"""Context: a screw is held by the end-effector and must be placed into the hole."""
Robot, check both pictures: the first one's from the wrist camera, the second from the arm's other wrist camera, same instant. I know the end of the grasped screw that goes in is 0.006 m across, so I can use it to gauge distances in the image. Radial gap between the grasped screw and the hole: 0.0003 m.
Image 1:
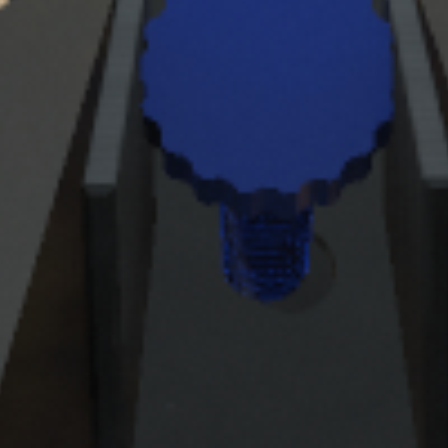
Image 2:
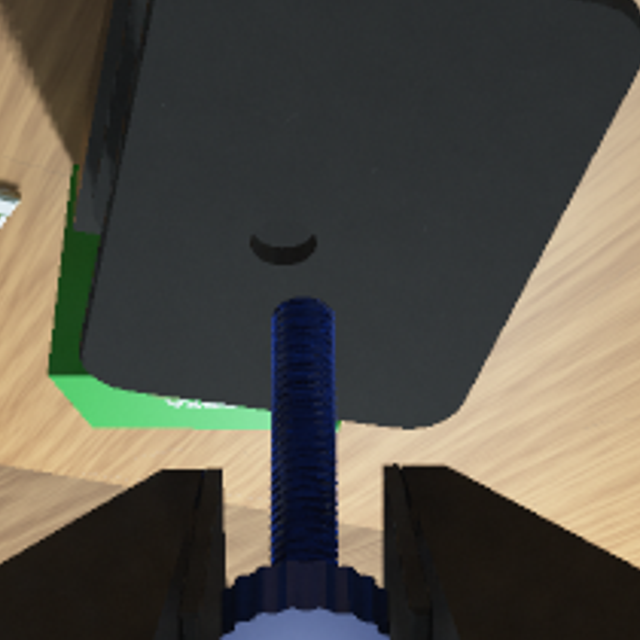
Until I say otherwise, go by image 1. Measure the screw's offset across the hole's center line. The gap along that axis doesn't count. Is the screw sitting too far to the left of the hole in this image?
Yes

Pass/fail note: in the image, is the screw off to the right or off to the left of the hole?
Off to the left

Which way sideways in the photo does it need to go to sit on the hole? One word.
right

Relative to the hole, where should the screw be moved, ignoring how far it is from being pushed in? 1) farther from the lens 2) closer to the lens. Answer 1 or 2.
1

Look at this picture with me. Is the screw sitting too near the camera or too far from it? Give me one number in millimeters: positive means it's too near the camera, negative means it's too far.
+3.1 mm
